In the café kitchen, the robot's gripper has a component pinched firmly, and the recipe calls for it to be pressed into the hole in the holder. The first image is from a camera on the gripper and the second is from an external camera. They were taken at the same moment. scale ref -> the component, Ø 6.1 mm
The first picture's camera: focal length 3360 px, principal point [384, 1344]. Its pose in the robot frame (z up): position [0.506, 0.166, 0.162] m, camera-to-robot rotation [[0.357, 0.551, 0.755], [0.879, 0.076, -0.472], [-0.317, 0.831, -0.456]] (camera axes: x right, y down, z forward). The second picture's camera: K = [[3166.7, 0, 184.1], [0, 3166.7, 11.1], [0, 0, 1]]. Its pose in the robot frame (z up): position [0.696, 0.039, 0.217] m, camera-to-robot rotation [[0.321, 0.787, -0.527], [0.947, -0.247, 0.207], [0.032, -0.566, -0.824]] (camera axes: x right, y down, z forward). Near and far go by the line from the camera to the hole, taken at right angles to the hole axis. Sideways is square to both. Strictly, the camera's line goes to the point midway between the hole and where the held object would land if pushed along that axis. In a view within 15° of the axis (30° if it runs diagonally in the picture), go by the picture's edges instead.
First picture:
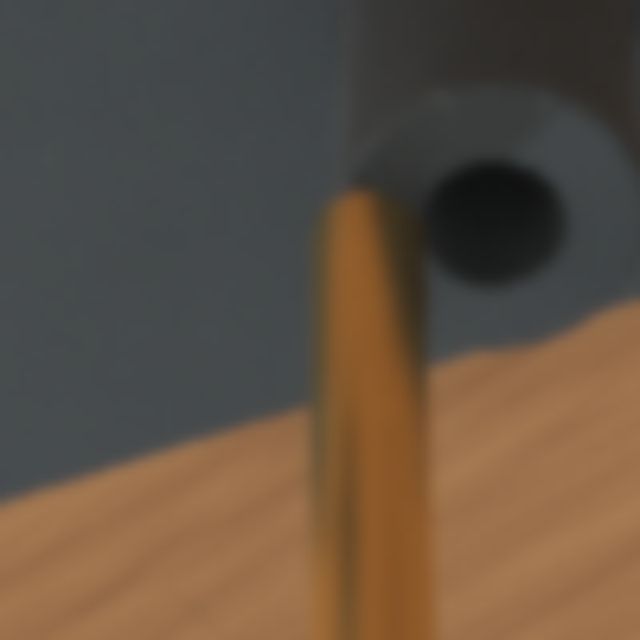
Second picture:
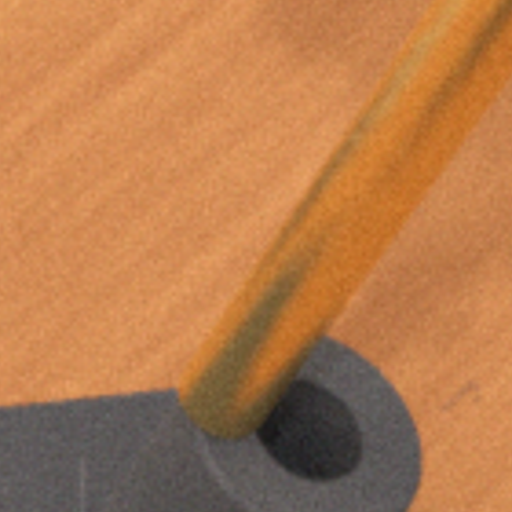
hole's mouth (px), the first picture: [493, 226]
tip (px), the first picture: [368, 241]
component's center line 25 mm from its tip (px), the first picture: [372, 557]
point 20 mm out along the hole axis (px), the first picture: [504, 472]
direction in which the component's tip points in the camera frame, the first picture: [-0.01, -0.81, 0.59]
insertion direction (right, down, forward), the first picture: [-0.01, -0.81, 0.59]
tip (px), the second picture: [221, 398]
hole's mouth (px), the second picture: [309, 428]
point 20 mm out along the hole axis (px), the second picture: [435, 257]
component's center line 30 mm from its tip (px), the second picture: [412, 124]
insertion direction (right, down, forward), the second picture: [-0.36, 0.62, 0.70]
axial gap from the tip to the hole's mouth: 1.1 mm
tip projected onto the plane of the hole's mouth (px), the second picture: [215, 407]
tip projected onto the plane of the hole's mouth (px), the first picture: [368, 228]
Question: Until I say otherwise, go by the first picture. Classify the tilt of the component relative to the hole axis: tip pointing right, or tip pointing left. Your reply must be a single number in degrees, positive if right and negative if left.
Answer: -0.2
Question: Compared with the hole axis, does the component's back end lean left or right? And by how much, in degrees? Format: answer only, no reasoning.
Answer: right, 0.2°
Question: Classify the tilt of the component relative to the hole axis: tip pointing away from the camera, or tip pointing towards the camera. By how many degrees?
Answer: 0.0°
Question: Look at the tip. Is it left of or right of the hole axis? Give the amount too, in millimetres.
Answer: left, 6.6 mm
